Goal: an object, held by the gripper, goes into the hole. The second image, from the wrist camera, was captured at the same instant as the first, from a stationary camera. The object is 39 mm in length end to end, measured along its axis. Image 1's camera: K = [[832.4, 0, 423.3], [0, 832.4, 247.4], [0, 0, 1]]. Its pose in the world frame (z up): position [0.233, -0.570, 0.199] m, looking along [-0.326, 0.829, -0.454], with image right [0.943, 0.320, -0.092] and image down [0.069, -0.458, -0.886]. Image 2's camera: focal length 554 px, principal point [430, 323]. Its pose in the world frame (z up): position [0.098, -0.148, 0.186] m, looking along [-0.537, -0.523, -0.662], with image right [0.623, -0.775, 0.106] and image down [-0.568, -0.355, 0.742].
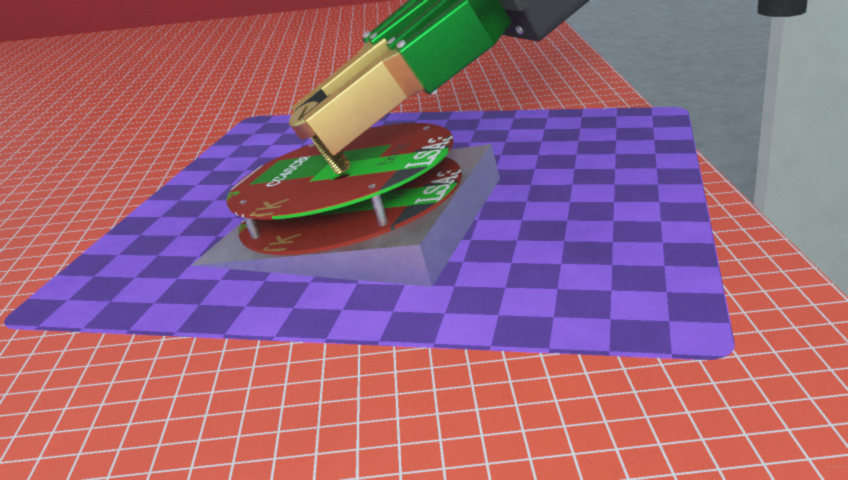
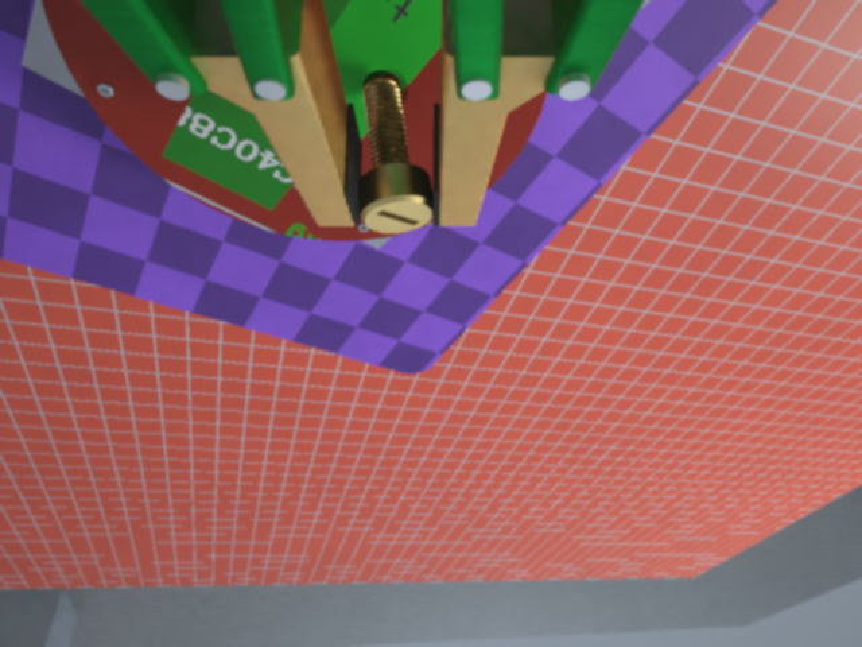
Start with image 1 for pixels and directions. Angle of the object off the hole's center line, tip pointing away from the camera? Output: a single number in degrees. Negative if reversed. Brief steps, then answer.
If it were straight, the object would be seen about 74° from end-on
It's seen about 63° from end-on
Its rear end leans 74 - 63 = 11° toward the camera, so its tip points away from the camera
Answer: 11

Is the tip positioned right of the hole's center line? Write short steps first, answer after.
Tip at [342, 168], hole at [341, 174]
Gap along the axis ≈ 3.0 mm
Pushed straight in, it lands at [344, 173]
Its miss has a component of 3.5 px right
Scale that way ≈ 1.87 px/mm
Offset = 3.5 / 1.87 = 1.9 mm
Answer: yes

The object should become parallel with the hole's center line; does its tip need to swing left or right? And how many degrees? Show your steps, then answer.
Tip at [342, 168]
30 mm back along its center line: [312, 125]
If it were straight, that would be at [326, 115]
The difference has a component of 16.2 px left
At about 1.93 px/mm, that's 16.2 / 1.93 = 8.4 mm
Its rear end leans asin(8.4 / 30) = 16° that way, so its tip points right
Answer: left, 16 degrees

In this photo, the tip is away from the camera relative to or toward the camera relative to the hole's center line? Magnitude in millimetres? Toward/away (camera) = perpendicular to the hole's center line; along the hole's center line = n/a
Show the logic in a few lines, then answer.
Image 1: tip at [342, 168], hole at [341, 174]
Image 2: tip at [380, 90], hole at [382, 90]
Let g be the gap along the axis, d the offset away from image 1's camera, and s the offset to the right in image 1
s ≈ 1.9 mm
In image 1 it looks 3.0 mm out along the axis: 0.96 g + 0.29 d = 3.0
In image 2 it looks -0.3 mm across the axis (right is positive): -1.0 d + 0.02 s = -0.3
Solving: g = 3.0 mm, d = 0.3 mm
Answer: away, 0.3 mm
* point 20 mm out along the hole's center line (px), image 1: [330, 139]
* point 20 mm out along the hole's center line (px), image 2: [378, 136]
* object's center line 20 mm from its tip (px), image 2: [389, 154]
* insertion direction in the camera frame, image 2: [0.00, -0.83, 0.56]
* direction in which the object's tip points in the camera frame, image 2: [-0.14, -0.95, 0.27]
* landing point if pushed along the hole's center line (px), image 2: [381, 83]
